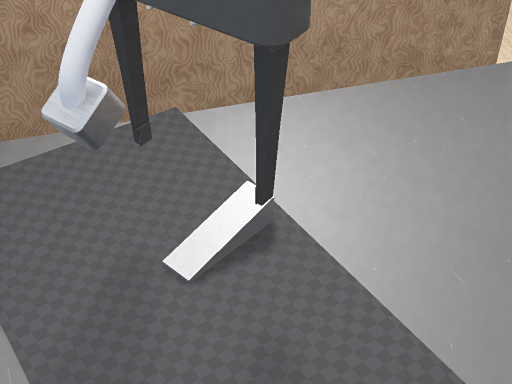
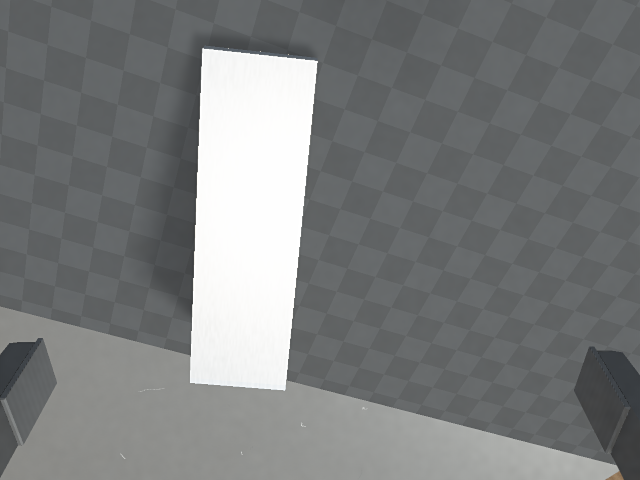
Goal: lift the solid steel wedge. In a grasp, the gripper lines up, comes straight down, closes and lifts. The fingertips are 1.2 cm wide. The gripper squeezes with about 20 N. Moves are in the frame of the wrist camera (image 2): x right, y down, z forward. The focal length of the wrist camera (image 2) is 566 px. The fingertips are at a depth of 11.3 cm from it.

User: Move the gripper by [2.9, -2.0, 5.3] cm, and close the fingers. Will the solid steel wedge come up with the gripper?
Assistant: No
